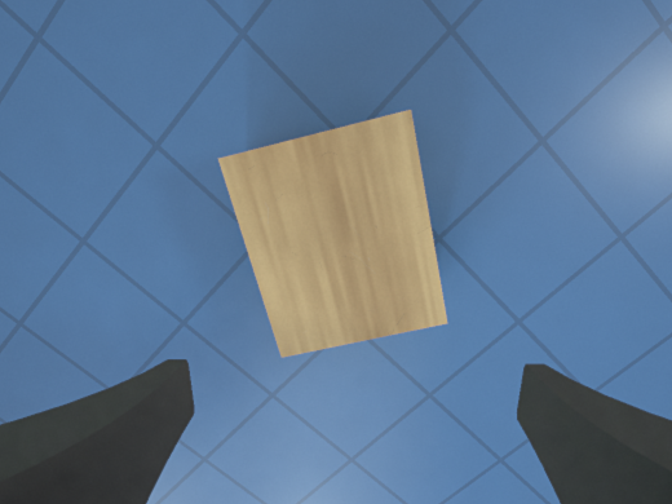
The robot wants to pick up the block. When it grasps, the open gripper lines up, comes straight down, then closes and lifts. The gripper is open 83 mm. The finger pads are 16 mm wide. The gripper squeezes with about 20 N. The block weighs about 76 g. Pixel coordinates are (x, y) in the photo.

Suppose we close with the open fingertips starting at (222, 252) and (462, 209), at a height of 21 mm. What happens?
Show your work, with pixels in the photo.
Way in: clear.
The fingers overlap it by 12 mm from their tips.
Width at the pads: 58 mm
Once gripped, the pads press on it head-on.
Weight: about 76 g
Center of mass: (341, 236), 2 mm horizontally from the middle of where it's gripped
The pads can hold that.
Answer: It's held firmly, and lifts cleanly.
